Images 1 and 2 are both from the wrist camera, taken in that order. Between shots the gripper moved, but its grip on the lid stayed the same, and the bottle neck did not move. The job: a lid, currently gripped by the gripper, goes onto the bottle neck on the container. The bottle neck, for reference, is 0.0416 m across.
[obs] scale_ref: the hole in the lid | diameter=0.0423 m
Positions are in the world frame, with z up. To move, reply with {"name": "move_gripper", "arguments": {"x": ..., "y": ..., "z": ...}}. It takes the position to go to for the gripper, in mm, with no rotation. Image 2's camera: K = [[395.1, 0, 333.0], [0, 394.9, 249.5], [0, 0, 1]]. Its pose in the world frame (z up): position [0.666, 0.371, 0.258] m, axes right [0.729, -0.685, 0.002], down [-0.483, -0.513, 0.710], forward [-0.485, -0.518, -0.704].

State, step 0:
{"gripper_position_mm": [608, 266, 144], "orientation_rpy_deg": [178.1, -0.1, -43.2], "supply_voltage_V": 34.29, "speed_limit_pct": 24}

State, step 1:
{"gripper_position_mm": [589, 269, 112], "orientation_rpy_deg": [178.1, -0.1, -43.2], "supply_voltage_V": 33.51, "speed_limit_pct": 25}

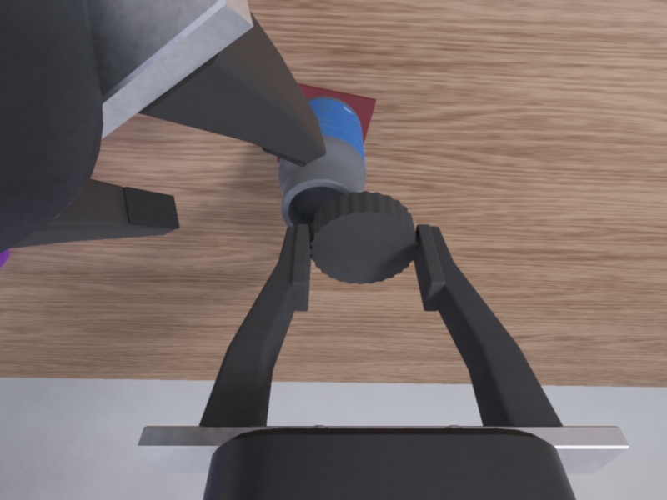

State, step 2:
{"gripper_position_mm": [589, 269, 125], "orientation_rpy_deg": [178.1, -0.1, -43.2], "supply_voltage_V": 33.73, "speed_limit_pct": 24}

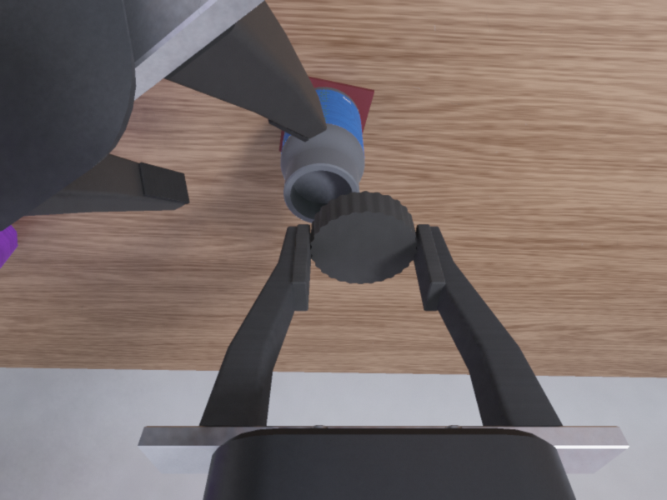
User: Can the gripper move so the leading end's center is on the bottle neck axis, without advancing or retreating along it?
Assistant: {"name": "move_gripper", "arguments": {"x": 570, "y": 277, "z": 125}}
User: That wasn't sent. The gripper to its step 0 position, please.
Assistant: {"name": "move_gripper", "arguments": {"x": 608, "y": 266, "z": 144}}
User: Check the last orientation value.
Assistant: [178.1, -0.1, -43.2]
